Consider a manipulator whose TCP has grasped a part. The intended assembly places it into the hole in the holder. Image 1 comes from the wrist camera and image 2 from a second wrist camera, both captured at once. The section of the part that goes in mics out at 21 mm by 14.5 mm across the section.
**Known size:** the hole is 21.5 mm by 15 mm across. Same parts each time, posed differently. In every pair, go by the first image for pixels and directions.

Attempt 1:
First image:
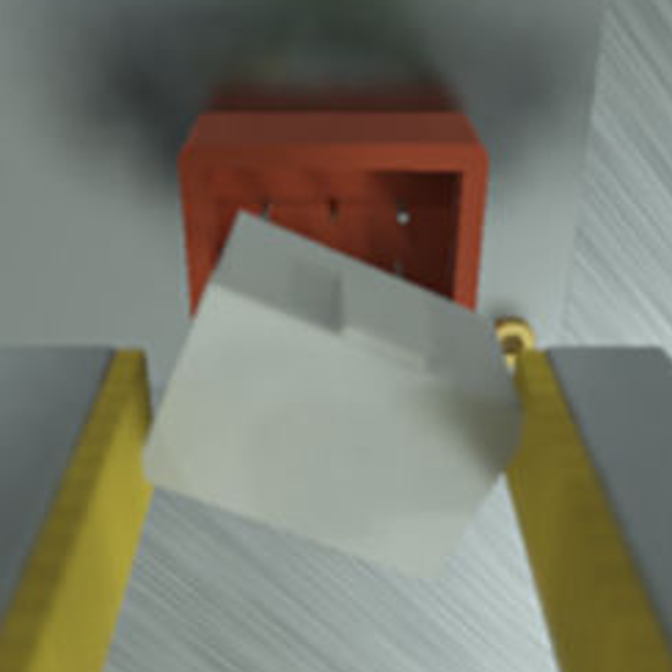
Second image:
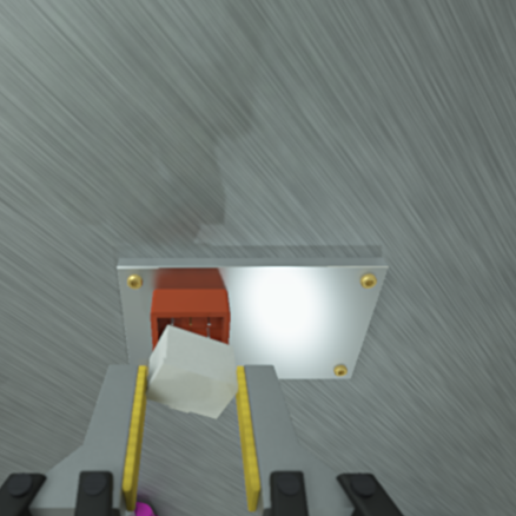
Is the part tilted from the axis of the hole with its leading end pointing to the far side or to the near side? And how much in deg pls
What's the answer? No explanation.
Near side, 0.7°
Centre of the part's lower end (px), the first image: [331, 345]

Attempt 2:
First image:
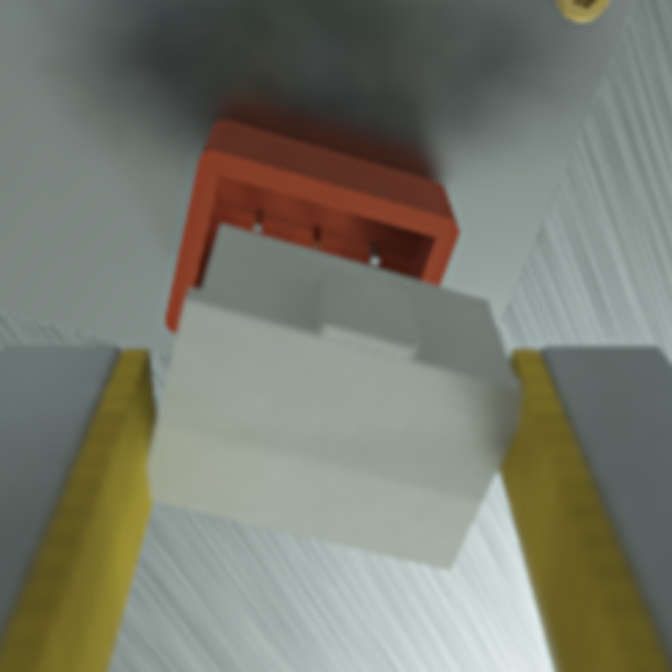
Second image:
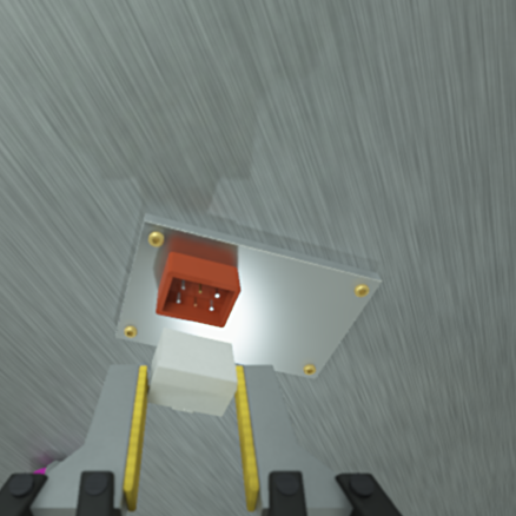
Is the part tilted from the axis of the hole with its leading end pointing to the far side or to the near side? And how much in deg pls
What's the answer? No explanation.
0.0°
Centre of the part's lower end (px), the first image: [329, 345]
